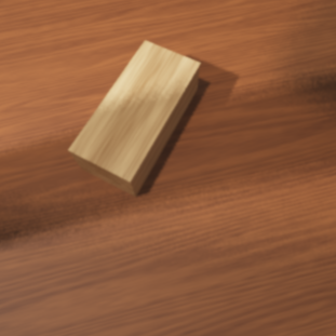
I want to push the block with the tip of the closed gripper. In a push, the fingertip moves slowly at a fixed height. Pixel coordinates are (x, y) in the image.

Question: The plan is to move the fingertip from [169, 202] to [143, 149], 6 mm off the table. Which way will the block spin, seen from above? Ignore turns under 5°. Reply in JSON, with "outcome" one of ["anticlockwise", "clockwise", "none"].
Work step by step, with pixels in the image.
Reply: In the image, it goes mostly up.
The center of mass is at [140, 116]. Projected to the push's height, it's at [141, 122].
The push's line passes left of the center of mass.
Pushing up, left of the center of mass, turns it clockwise.
Answer: {"outcome": "clockwise"}
